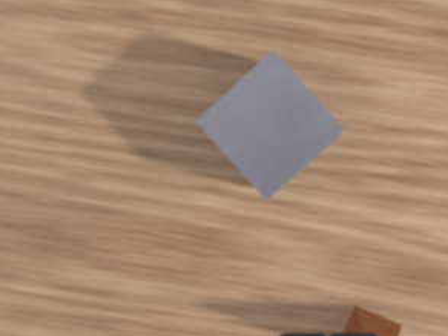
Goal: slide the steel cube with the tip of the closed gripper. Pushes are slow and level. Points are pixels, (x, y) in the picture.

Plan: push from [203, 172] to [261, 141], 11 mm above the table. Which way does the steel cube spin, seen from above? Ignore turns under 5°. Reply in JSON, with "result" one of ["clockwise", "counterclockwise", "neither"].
{"result": "neither"}
